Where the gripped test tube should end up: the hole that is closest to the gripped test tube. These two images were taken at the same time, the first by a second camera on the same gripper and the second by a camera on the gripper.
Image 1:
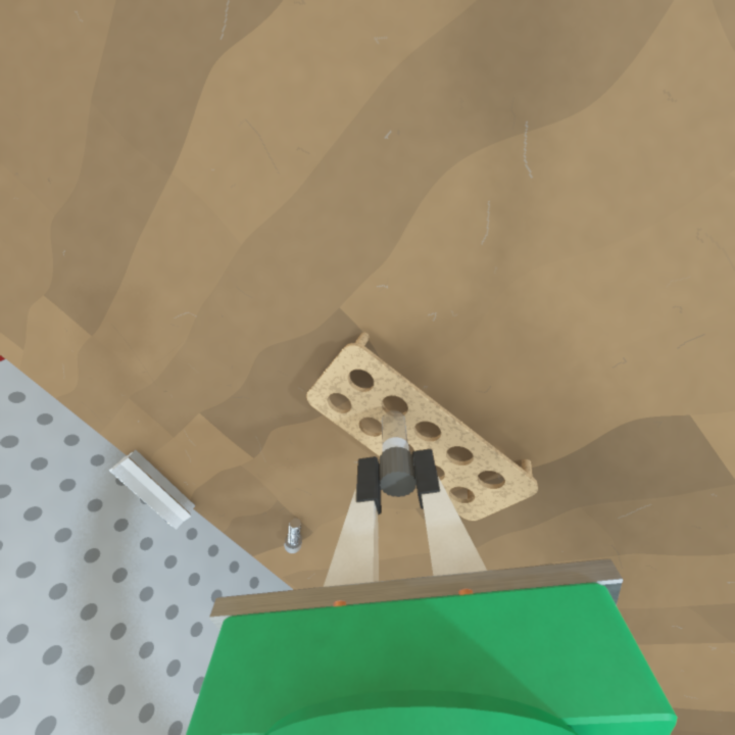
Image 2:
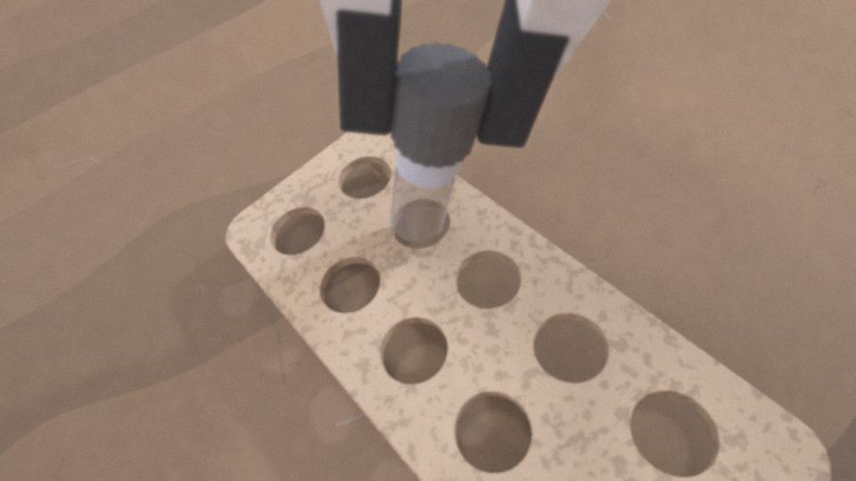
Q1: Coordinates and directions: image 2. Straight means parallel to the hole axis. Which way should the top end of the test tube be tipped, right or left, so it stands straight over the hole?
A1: It should be tipped left.
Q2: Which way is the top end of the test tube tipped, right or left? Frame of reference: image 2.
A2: It's tipped right.
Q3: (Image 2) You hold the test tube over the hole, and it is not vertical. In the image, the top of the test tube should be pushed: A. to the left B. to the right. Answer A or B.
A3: A
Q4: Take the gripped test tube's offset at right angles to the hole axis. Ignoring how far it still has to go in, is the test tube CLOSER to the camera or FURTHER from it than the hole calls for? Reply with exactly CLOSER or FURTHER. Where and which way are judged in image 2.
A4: CLOSER
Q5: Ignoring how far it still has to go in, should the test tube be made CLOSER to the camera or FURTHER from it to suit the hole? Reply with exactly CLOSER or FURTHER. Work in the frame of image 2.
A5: FURTHER
